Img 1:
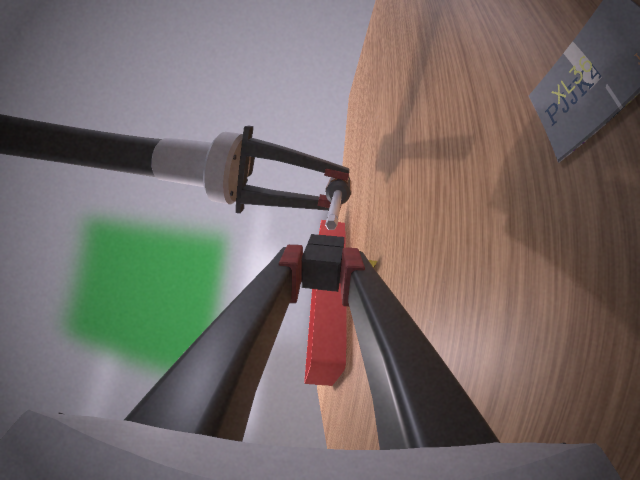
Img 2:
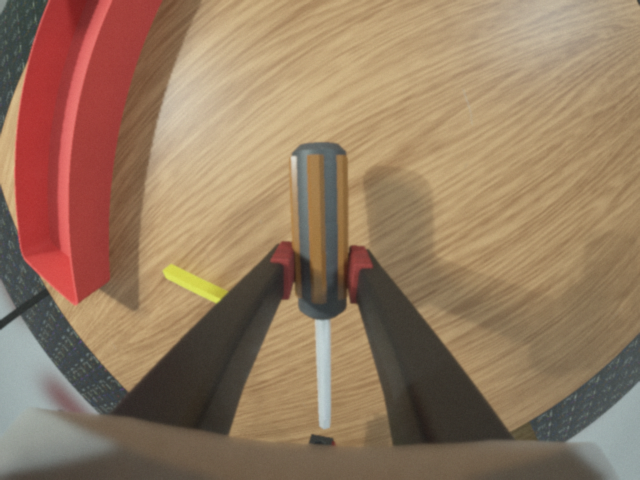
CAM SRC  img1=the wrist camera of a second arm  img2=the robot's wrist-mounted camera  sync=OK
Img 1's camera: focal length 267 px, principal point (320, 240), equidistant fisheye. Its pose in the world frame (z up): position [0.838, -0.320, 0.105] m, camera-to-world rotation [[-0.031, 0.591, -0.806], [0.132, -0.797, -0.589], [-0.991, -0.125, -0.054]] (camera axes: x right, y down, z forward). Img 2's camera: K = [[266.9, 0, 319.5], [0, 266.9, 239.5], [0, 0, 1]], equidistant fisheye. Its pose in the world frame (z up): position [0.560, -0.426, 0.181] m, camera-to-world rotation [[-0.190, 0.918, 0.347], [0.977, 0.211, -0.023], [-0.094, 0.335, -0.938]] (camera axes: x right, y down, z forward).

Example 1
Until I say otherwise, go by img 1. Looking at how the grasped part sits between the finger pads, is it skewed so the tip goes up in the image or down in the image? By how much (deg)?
4.5 degrees up

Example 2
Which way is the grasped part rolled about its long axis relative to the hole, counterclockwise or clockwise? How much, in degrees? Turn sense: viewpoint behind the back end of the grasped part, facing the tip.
3.6 degrees clockwise

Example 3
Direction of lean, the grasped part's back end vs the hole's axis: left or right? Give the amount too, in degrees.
1.4 degrees left

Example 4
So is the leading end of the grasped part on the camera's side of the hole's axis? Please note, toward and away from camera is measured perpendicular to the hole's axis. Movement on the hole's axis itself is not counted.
Yes

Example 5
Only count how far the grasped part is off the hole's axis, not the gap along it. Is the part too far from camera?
No

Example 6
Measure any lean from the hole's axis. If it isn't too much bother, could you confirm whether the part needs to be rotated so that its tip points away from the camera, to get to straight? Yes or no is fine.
Yes

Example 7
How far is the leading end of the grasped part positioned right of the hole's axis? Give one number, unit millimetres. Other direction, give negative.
-1

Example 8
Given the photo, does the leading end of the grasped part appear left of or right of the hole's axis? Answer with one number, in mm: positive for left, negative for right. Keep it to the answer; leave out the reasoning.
1

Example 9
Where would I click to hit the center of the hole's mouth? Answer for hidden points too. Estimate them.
(327, 249)

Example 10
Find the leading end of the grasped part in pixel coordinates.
(331, 225)

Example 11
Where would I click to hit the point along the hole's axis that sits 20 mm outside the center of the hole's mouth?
(332, 231)

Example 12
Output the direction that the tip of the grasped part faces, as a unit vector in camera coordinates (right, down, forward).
[-0.11, 0.38, -0.92]

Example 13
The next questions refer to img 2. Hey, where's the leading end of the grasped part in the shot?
(325, 425)

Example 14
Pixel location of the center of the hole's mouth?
(319, 444)

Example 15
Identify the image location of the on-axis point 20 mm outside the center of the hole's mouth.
(322, 427)

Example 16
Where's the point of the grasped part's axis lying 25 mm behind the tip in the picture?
(324, 399)

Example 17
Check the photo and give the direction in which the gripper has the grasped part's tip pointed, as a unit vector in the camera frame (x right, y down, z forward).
[0.02, 0.97, 0.23]

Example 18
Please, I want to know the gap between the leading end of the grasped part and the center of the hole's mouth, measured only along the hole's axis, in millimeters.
25

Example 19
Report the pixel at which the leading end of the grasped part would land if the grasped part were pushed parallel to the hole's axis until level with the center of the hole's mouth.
(322, 446)

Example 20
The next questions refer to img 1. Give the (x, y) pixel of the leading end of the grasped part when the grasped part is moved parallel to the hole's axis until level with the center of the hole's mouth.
(325, 245)

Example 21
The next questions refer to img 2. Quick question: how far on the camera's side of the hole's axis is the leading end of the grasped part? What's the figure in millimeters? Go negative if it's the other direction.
1

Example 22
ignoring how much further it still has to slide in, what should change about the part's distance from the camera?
make it farther
